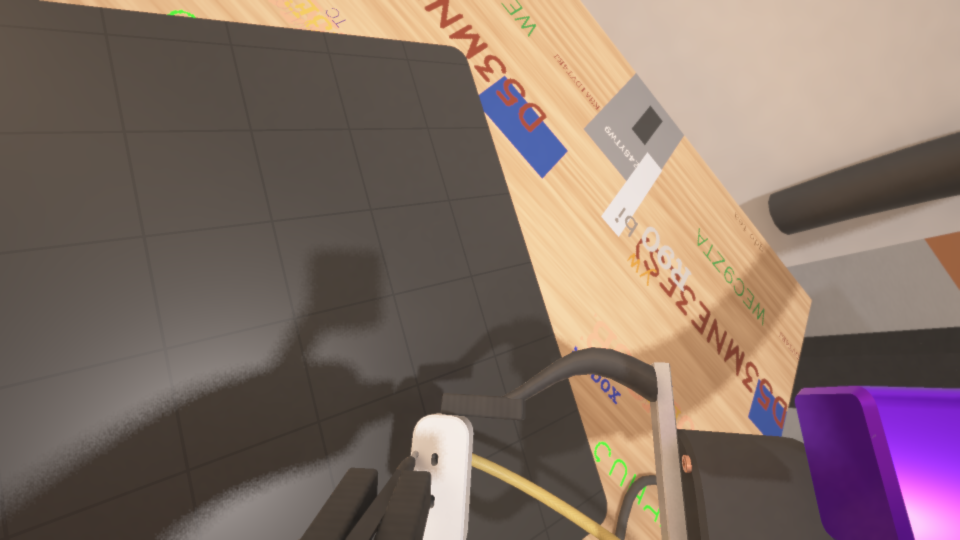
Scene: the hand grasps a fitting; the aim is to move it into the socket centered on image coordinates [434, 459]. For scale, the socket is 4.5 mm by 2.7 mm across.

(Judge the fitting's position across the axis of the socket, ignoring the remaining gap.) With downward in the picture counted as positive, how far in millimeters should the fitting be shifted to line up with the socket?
+1 mm
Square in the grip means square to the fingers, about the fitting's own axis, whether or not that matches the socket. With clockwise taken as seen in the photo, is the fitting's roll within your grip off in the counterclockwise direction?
No
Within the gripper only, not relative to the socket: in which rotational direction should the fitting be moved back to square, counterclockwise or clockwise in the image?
Counterclockwise
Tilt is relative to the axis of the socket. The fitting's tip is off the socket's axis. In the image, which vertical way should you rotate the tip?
Down
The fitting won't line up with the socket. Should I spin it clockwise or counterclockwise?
Spin it 24.4° counterclockwise.
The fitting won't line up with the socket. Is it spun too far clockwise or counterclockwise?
It's spun 24.4° too far clockwise.
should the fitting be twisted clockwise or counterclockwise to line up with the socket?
counterclockwise
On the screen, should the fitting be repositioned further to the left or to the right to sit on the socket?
It should be repositioned further to the right.
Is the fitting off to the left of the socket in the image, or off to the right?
It's off to the left.
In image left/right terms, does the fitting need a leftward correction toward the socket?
No
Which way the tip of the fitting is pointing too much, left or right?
It points too much to the left.
